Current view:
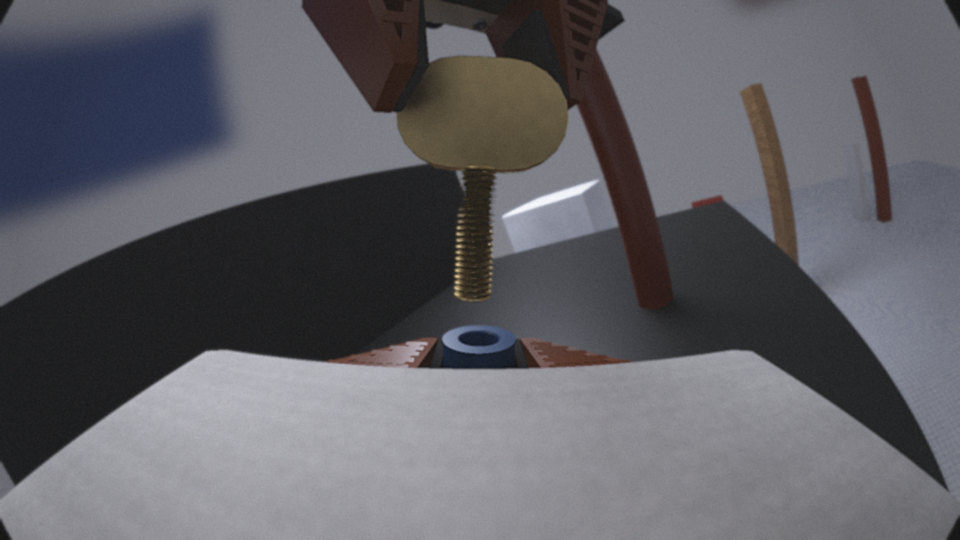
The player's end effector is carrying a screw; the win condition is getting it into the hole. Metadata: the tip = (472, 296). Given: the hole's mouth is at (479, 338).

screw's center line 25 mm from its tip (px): (478, 179)
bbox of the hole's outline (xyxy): [459, 330, 498, 345]
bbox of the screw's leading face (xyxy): [455, 292, 490, 302]
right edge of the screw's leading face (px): (490, 297)
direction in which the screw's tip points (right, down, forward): [-0.05, 0.98, 0.20]
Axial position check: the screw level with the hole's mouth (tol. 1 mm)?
no
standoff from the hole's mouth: 9.8 mm
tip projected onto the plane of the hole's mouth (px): (473, 338)
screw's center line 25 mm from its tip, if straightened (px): (472, 179)
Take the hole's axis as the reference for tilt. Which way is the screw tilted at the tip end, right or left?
Left
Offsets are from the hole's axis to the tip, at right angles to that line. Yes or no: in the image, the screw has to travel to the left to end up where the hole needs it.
No
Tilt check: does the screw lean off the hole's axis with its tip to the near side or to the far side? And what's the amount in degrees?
0°
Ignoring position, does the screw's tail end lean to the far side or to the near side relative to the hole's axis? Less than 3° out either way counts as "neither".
neither
